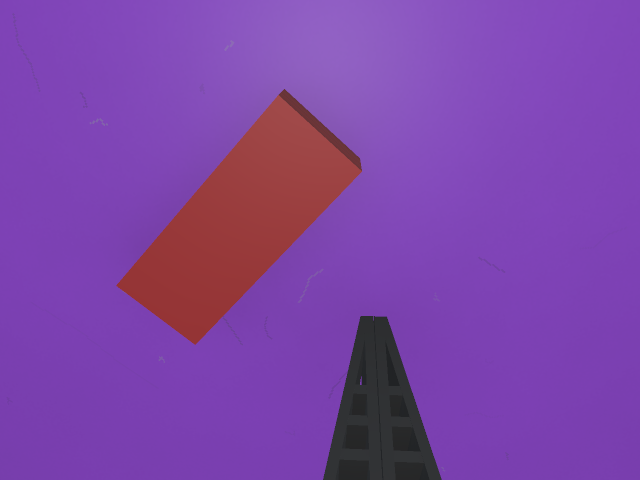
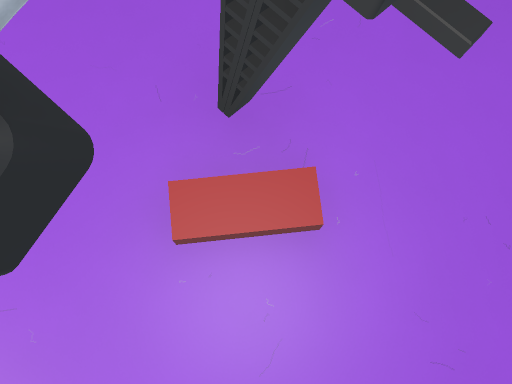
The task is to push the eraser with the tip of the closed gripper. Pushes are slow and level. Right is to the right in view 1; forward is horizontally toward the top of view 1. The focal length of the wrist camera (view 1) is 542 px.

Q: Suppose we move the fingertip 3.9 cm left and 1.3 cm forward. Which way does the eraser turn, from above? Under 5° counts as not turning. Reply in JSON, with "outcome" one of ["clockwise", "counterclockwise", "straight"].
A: {"outcome": "clockwise"}
